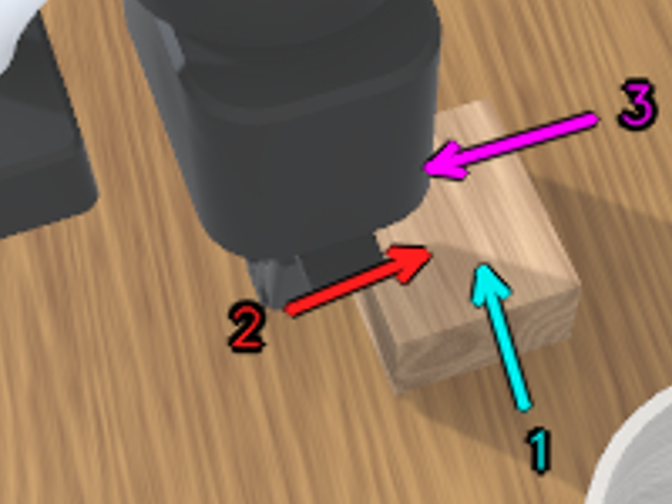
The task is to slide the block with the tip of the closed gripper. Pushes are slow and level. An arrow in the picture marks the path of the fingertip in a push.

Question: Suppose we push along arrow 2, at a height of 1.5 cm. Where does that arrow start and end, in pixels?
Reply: From (291, 309) to (422, 254)

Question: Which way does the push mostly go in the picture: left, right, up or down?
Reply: right

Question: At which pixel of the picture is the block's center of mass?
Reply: (442, 244)

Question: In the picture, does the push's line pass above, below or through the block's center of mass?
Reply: Through it

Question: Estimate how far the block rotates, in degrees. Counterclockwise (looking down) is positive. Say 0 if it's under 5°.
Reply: 0
